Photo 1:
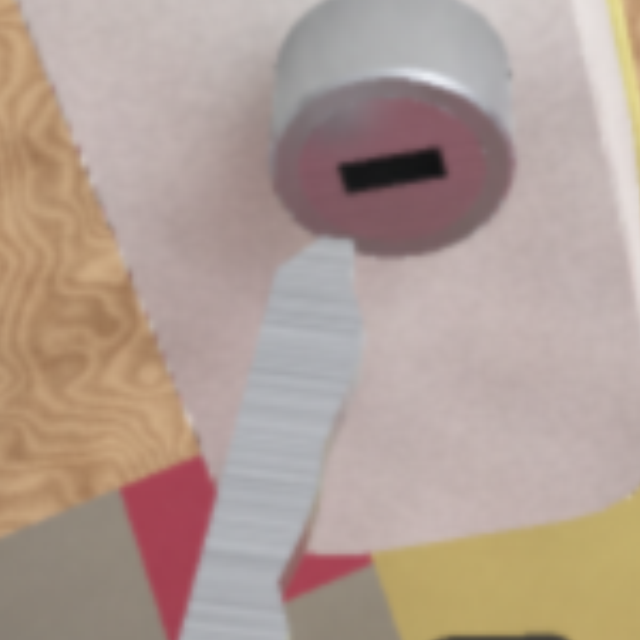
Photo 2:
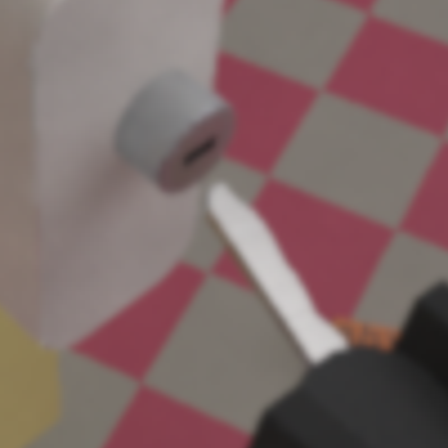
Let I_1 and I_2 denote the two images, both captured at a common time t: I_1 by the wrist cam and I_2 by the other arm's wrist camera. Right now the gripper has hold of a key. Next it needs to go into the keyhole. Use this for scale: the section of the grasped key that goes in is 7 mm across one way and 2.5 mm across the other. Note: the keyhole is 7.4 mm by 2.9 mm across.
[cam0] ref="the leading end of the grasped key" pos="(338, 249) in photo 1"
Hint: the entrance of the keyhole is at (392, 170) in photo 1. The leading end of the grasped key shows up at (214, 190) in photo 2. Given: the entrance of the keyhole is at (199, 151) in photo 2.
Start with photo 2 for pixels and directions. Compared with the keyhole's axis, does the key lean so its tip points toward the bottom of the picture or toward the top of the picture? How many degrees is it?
Up, 15.4°

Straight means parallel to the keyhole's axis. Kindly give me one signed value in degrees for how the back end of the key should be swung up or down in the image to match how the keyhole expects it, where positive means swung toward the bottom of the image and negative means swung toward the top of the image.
-15.4°
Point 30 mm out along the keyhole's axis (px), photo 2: (342, 265)

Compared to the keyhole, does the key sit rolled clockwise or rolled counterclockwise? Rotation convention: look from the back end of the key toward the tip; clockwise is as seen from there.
Clockwise
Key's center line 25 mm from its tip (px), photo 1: (258, 584)
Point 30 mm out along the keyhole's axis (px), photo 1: (388, 497)
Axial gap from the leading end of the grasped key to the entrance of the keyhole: 7.0 mm
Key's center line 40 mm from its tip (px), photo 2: (360, 404)

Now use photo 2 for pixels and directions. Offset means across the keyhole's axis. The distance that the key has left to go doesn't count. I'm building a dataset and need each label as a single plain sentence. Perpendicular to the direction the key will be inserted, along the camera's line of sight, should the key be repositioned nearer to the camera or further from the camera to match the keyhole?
It should be repositioned further from the camera.

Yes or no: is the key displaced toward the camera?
Yes
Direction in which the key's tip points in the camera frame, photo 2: [-0.52, -0.79, 0.33]
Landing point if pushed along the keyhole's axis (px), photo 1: (341, 182)
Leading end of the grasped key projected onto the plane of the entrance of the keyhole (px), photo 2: (182, 164)

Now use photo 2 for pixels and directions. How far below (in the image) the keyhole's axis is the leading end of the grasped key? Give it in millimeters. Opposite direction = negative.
3.2

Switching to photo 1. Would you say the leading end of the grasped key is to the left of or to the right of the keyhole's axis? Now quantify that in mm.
Left, 3.5 mm
